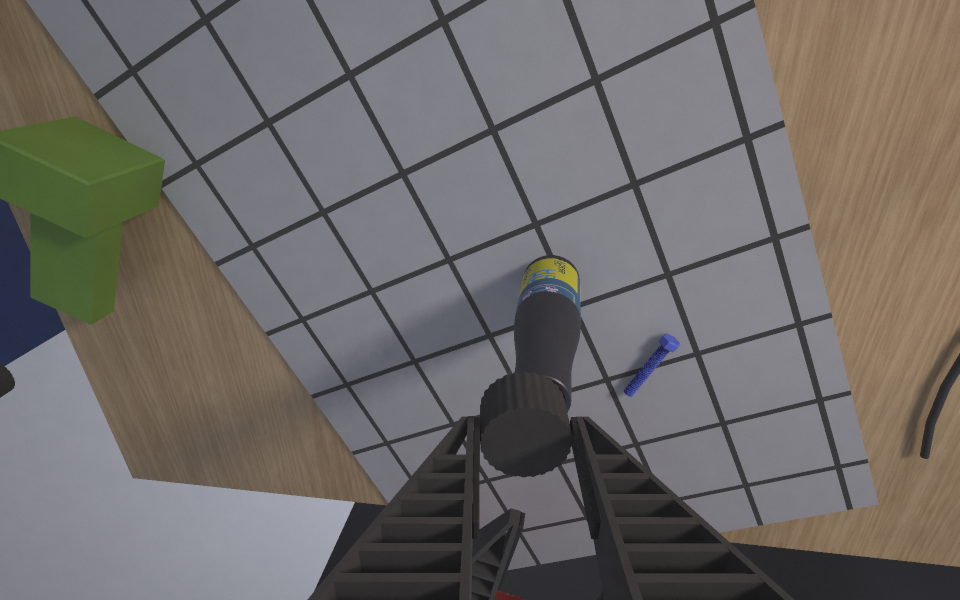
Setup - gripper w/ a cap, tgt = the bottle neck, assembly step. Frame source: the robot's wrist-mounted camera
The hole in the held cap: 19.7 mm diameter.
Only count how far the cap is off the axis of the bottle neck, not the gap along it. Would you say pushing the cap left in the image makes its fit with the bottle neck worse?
Yes
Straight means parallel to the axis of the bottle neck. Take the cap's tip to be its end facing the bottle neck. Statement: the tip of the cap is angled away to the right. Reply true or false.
false
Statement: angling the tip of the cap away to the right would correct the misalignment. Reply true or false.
true
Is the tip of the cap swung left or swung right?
It's swung left.
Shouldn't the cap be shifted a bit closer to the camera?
No
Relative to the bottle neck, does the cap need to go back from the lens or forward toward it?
Back from the lens, 1.2 mm.
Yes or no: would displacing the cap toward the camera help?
No
